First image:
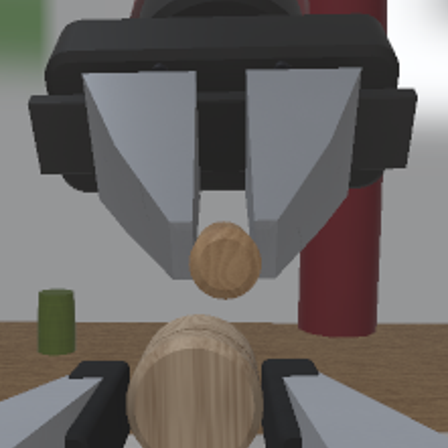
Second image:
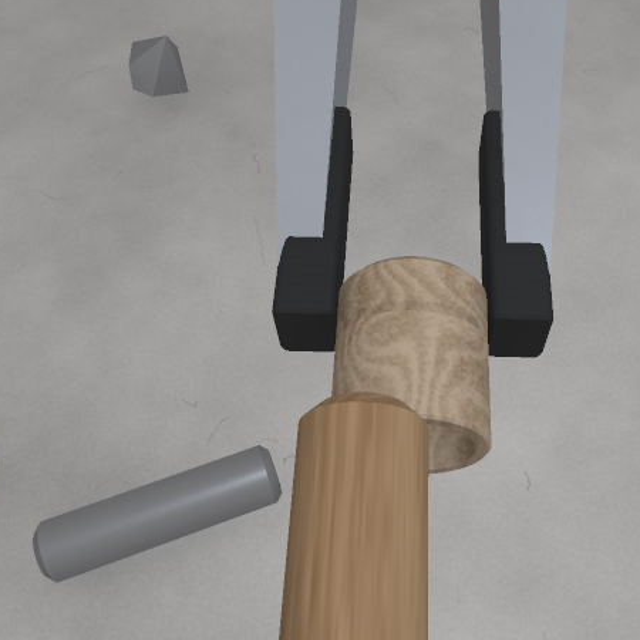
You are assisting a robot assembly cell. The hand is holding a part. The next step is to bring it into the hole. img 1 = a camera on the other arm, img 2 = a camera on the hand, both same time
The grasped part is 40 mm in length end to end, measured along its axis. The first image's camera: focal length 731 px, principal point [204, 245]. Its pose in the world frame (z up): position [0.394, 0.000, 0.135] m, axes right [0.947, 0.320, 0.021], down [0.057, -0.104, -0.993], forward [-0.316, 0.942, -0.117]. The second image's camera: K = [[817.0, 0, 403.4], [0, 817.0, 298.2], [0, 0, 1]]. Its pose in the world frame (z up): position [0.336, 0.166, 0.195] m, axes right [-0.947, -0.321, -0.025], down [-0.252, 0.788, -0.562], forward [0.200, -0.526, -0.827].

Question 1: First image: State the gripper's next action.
Shift the part 4.8 mm to the left and 19.5 mm toward the bottom of the picture. Then guide it straight in.
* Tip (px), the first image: [225, 264]
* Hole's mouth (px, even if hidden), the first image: [199, 370]
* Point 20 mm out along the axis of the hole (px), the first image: [202, 348]
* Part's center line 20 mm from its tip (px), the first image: [224, 256]
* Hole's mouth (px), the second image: [409, 448]
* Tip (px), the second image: [364, 411]
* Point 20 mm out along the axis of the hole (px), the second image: [405, 610]
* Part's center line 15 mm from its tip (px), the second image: [357, 552]
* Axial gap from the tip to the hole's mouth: 3.2 mm
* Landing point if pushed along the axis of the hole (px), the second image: [365, 383]
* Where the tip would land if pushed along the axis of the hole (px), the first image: [225, 266]
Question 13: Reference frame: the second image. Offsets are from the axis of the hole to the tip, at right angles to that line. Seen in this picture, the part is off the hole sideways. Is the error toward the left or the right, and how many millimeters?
Toward the left, 5.5 mm
